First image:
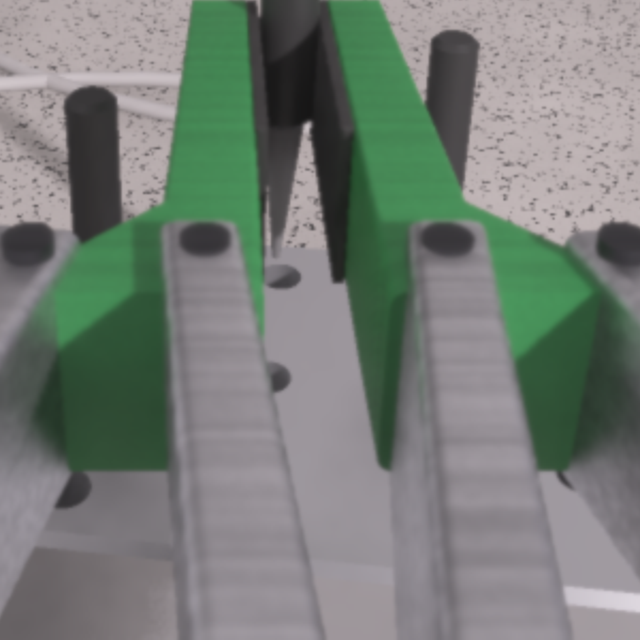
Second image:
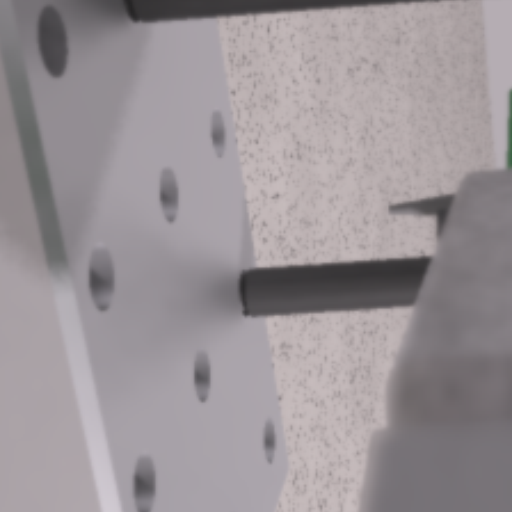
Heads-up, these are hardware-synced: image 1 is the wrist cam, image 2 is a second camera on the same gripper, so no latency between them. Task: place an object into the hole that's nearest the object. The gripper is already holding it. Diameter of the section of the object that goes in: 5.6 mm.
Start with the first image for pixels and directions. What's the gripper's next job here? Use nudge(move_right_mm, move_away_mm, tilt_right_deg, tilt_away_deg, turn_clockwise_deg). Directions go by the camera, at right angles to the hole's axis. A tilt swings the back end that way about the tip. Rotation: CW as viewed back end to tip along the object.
nudge(-0.7, 8.3, -1, -4, 0)
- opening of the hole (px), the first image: (267, 377)
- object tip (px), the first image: (276, 256)
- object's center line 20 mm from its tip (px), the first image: (283, 127)
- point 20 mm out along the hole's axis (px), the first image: (270, 273)
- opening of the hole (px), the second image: (169, 193)
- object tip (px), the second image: (388, 210)
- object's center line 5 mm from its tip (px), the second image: (429, 206)
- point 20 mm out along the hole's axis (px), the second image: (323, 182)
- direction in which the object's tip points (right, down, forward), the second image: [-1.00, 0.08, -0.04]
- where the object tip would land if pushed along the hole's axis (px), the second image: (152, 226)
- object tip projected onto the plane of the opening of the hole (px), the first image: (271, 414)

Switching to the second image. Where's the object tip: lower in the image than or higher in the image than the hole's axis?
lower

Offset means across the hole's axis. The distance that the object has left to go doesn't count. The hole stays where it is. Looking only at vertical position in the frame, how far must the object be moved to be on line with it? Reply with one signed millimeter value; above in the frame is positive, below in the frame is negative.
+4.0 mm
